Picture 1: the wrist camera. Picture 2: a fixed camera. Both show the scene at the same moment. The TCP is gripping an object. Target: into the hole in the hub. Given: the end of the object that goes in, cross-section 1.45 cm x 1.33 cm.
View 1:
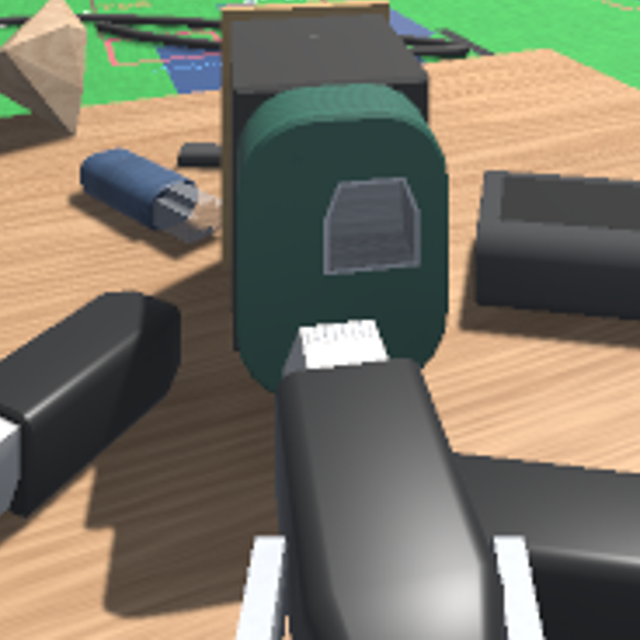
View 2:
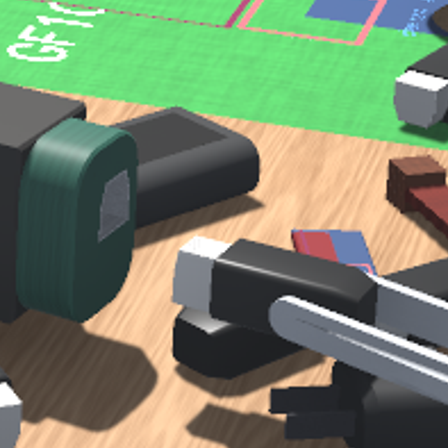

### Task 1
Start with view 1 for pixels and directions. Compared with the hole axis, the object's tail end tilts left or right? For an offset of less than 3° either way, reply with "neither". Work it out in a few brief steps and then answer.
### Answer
Tip at [335, 371]
30 mm back along its center line: [379, 556]
If it were straight, that would be at [373, 557]
The difference has a component of 6.4 px right
At about 10.01 px/mm, that's 6.4 / 10.01 = 0.6 mm
Its tail end leans asin(0.6 / 30) = 1° that way, so its tip points left
Answer: neither

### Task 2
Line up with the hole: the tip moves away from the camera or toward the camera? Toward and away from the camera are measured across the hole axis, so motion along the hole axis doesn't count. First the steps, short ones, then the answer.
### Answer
View 1: tip at [335, 371], hole at [372, 225]
View 2: tip at [185, 267], hole at [114, 203]
Let g be the gap along the axis, d the offset away from view 1's camera, and s the offset to the right in view 1
s ≈ -11.0 mm
In view 1 it looks 15.0 mm out along the axis: 0.46 g + 0.88 d + 0.07 s = 15.0
In view 2 it looks 20.7 mm out along the axis: 0.92 g + 0.26 d + 0.3 s = 20.7
Solving: g = 24.7 mm, d = 5.0 mm
Answer: toward

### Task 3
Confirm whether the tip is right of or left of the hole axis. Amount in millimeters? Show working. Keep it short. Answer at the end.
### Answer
Tip at [335, 371], hole at [372, 225]
Gap along the axis ≈ 24.7 mm
Pushed straight in, it lands at [316, 275]
Its miss has a component of 66.8 px left
Scale that way ≈ 6.08 px/mm
Offset = 66.8 / 6.08 = 11.0 mm
Answer: left, 11.0 mm
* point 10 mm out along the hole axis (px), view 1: [382, 255]
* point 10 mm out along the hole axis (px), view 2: [149, 212]
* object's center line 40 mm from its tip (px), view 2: [336, 306]
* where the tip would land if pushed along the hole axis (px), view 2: [96, 243]

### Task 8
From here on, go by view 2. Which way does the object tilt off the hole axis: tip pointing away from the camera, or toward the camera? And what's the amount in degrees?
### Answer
toward, 1°

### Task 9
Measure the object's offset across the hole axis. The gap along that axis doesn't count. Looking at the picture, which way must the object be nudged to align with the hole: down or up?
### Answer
Up

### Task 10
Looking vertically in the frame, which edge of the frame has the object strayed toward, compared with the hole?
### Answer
The bottom edge
